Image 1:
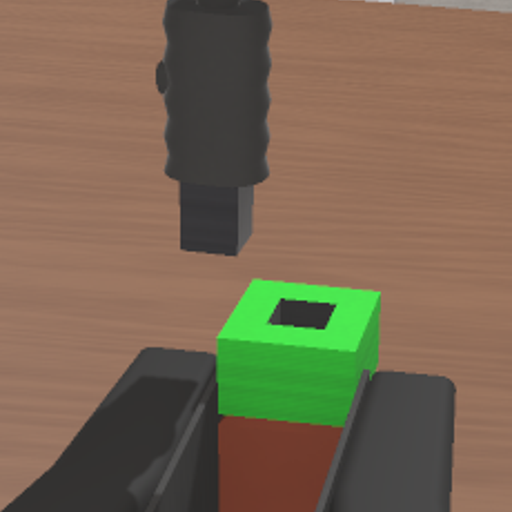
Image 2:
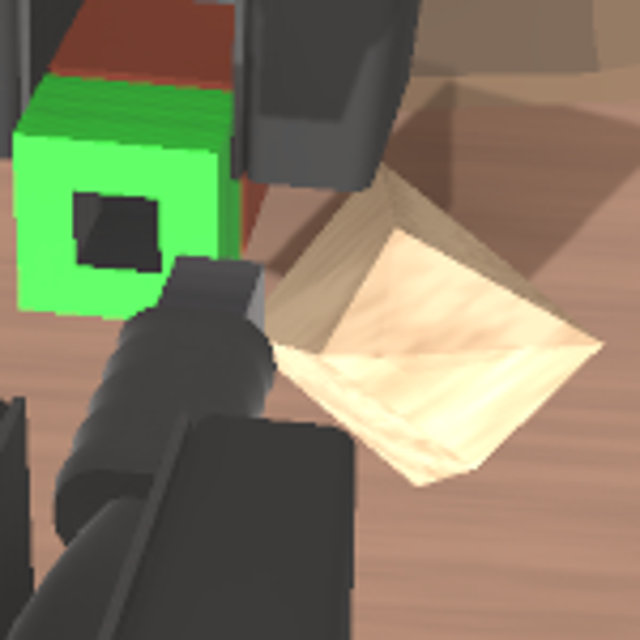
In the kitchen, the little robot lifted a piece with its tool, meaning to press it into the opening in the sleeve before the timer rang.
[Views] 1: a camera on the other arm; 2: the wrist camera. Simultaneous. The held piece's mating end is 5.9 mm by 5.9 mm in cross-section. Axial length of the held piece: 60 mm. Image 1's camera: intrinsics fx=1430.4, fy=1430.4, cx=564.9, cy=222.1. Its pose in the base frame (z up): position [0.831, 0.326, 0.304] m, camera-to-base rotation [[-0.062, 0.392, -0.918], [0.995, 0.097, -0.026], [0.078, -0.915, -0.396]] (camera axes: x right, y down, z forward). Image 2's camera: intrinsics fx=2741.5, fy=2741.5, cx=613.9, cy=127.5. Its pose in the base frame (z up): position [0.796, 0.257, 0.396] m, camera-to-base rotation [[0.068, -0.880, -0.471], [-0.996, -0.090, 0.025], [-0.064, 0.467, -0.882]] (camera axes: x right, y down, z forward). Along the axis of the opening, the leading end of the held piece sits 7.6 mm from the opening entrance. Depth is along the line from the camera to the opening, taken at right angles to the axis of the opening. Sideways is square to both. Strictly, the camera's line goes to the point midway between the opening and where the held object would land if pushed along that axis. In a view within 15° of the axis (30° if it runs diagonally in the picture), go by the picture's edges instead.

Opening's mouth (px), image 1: (302, 313)
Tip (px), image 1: (217, 242)
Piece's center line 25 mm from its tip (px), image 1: (218, 8)
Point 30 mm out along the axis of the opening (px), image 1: (305, 41)
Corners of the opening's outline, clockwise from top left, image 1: (280, 298), (337, 304), (324, 329), (266, 323)
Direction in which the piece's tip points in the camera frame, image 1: [-0.10, 0.92, 0.38]
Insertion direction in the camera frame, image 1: [-0.08, 0.92, 0.39]
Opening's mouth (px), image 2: (117, 232)
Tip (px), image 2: (221, 293)
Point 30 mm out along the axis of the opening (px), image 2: (5, 485)
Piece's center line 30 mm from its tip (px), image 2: (114, 571)
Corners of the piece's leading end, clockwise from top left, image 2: (177, 251), (265, 260), (265, 334), (178, 325)
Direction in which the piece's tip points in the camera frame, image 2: [0.08, -0.48, 0.87]
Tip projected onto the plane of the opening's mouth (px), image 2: (242, 235)
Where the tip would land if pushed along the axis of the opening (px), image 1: (218, 308)
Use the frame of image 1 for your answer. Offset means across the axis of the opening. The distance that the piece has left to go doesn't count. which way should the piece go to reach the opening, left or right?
right
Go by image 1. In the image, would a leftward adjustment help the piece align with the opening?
No
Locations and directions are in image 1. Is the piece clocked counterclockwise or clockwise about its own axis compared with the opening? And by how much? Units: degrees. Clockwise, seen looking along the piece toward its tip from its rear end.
0°
